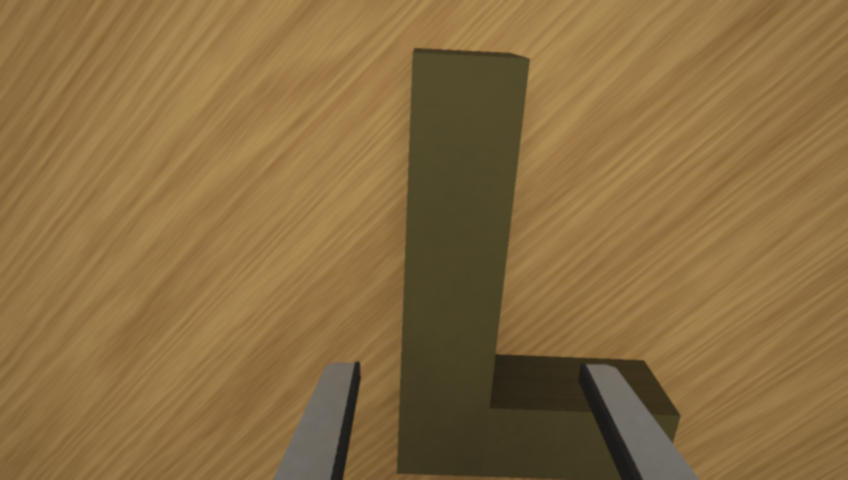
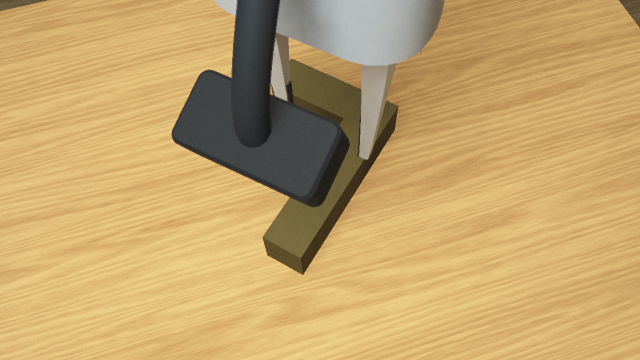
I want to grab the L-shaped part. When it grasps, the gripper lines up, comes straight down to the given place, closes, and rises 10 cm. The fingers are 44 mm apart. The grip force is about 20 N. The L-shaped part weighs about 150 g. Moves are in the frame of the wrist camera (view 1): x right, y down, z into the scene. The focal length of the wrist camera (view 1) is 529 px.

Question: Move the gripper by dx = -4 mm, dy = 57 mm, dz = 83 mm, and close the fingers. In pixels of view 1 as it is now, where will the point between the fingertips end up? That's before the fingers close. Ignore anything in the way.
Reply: (438, 471)

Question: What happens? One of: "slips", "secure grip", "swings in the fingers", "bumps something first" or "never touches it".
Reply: never touches it

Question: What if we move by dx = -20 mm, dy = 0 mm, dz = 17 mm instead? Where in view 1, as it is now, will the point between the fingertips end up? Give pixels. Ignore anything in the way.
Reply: (378, 352)

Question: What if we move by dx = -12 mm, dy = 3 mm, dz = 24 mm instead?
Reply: (414, 359)
